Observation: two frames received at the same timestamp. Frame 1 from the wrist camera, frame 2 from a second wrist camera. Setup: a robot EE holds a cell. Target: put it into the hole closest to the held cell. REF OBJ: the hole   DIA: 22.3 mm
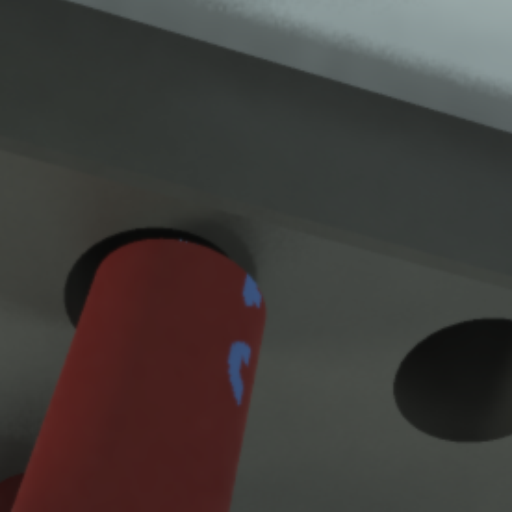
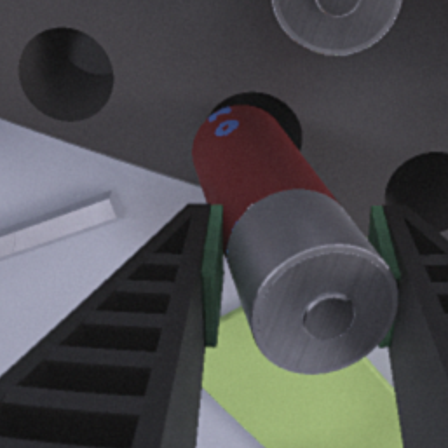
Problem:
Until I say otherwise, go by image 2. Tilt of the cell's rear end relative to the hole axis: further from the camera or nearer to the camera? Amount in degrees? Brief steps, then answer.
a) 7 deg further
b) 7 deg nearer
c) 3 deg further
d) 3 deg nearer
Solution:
Tip at (239, 150)
50 mm back along its center line: (292, 250)
If it were straight, that would be at (226, 280)
The difference has a component of 30.1 px nearer to the camera
At about 5.14 px/mm, that's 30.1 / 5.14 = 5.9 mm
Its rear end leans asin(5.9 / 50) = 7° that way, so its tip points further from the camera
So: b
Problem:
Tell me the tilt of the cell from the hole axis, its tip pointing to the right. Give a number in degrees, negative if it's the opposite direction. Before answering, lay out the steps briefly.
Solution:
Tip at (239, 150)
50 mm back along its center line: (292, 250)
If it were straight, that would be at (226, 280)
The difference has a component of 63.4 px to the right
At about 6.27 px/mm, that's 63.4 / 6.27 = 10.1 mm
Its rear end leans asin(10.1 / 50) = 12° that way, so its tip points to the left
So: -12
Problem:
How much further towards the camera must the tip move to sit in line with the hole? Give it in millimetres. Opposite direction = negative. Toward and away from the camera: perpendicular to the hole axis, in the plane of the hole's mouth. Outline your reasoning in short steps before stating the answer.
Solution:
Image 2: tip at (239, 150), hole at (252, 138)
Image 1: tip at (179, 300), hole at (154, 298)
Let g be the gap along the axis, d the offset away from image 2's camera, and s the offset to the right in image 2
s ≈ -2.8 mm
In image 2 it looks 2.8 mm out along the axis: 0.41 g + 0.91 d + 0.02 s = 2.8
In image 1 it looks 0.1 mm out along the axis: 0.67 g - 0.74 d - 0.04 s = 0.1
Solving: g = 2.3 mm, d = 2.1 mm
So: 2.1
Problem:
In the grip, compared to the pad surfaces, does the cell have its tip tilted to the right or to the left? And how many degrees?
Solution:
left, 12 deg
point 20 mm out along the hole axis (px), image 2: (250, 179)
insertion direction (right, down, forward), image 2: [0.00, -0.30, 0.95]
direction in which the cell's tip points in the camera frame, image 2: [-0.21, -0.20, 0.96]
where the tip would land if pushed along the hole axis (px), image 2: (239, 145)
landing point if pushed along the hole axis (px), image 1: (179, 287)
